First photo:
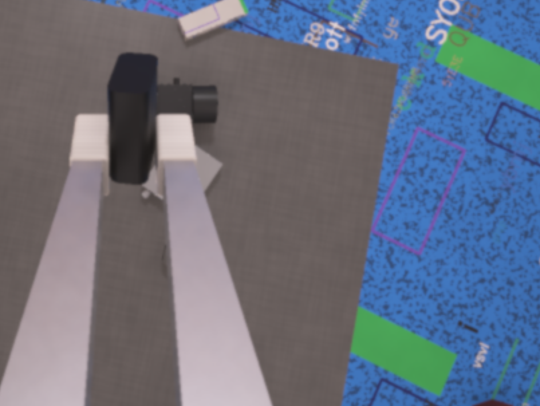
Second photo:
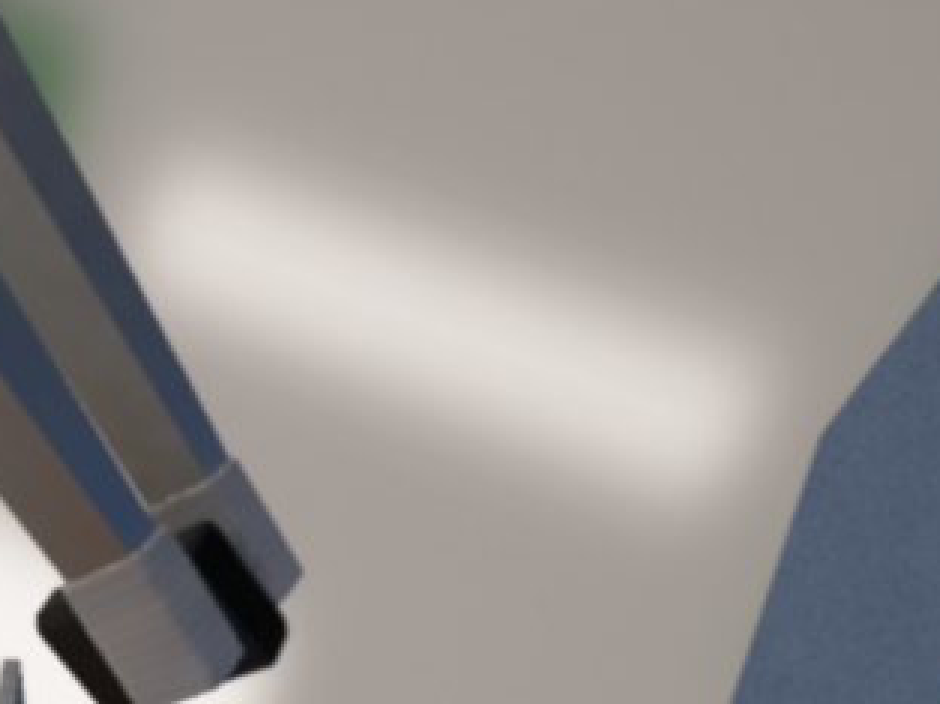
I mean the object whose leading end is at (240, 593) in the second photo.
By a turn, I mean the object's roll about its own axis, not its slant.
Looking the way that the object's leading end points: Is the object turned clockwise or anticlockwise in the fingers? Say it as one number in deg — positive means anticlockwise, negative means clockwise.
-9
